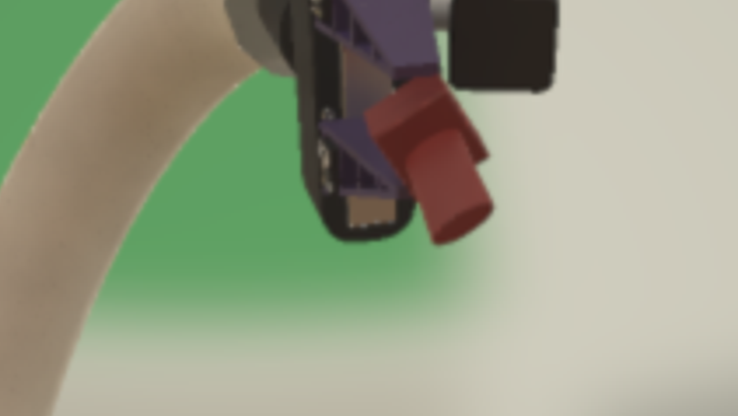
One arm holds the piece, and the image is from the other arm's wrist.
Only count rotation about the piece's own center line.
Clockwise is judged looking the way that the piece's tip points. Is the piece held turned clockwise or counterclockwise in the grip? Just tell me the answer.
Clockwise

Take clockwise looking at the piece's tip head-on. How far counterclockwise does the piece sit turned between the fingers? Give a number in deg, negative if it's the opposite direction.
31

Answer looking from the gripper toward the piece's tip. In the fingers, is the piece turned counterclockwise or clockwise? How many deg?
Clockwise, 31°

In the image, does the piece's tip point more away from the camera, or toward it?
Toward
